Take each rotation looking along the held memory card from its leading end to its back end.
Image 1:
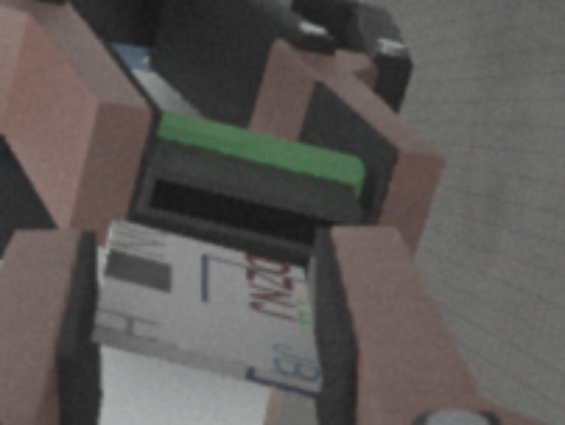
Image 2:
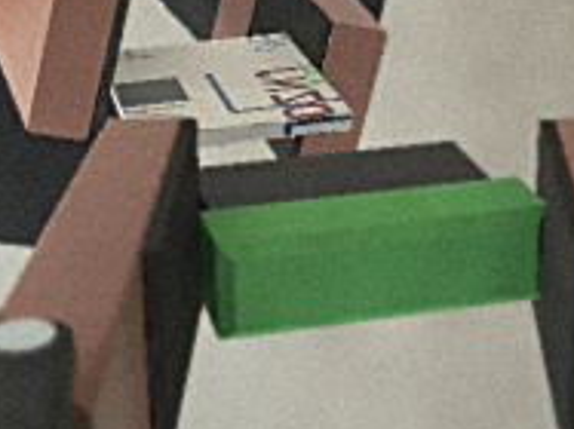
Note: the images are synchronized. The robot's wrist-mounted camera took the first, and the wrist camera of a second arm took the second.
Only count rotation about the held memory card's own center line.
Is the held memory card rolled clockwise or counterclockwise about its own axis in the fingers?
Counterclockwise
